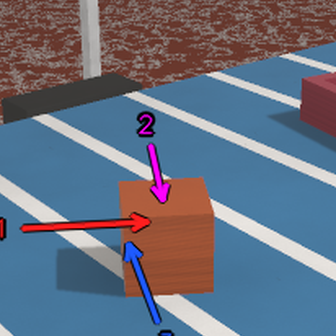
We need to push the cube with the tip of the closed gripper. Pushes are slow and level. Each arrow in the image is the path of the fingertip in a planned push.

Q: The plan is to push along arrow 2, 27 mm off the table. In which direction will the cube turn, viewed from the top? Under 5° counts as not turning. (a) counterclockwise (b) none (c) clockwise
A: b
